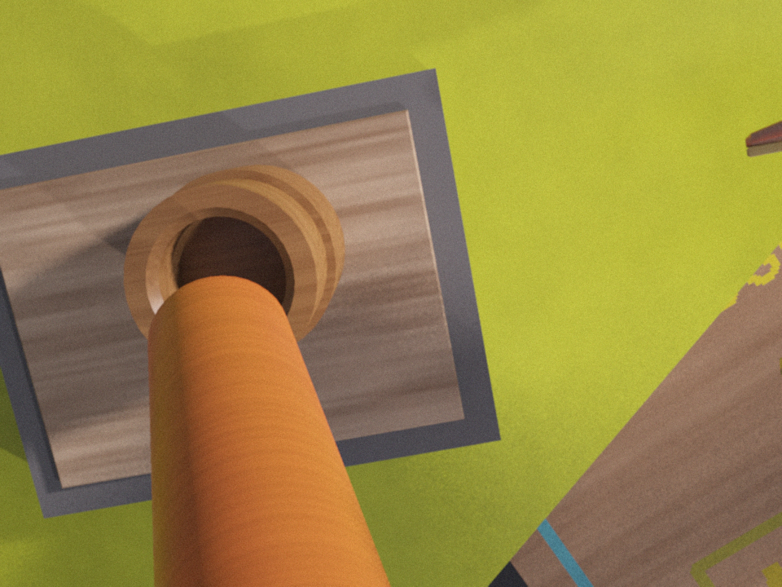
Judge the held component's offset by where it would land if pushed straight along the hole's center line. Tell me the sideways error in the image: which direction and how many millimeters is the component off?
Right, 3.1 mm
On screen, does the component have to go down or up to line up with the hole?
Up
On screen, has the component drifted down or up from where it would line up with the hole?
Down
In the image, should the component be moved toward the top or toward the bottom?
Top
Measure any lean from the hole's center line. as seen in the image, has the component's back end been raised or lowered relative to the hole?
it's been lowered.
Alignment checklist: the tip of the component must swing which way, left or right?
right
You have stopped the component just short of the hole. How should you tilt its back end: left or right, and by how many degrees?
Left, 17°
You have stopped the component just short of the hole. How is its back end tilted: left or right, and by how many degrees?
Right, 17°
